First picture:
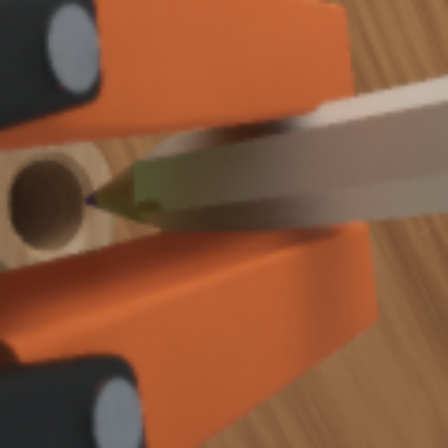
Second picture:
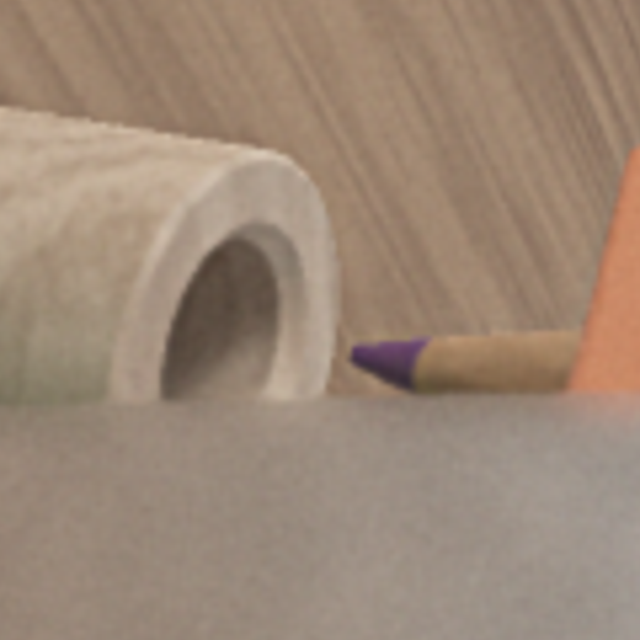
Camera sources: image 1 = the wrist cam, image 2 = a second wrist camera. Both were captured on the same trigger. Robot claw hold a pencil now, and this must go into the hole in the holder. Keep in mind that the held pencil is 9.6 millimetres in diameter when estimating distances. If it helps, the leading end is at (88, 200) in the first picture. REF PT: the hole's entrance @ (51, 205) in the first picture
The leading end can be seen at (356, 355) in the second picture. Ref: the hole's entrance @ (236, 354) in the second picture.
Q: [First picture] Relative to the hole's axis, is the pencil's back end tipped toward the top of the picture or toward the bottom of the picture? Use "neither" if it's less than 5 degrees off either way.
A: neither
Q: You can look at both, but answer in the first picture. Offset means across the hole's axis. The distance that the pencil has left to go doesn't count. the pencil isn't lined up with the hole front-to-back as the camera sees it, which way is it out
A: back, away from the camera
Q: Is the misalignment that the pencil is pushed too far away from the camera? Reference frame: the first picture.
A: Yes
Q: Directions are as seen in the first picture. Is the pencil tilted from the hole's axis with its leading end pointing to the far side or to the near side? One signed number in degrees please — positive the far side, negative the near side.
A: 8
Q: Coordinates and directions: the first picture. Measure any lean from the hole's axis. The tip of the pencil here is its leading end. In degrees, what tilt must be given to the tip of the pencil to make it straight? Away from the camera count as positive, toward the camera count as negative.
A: -8°
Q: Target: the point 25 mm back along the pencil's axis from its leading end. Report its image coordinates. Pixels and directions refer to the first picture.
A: (219, 181)
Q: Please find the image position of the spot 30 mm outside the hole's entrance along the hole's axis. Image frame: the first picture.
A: (236, 204)
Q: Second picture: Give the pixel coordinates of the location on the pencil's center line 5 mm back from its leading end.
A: (447, 373)
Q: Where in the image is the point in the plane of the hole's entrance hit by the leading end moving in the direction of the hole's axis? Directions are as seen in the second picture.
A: (247, 334)
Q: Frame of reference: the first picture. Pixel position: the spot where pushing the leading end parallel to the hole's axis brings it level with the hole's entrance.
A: (58, 200)
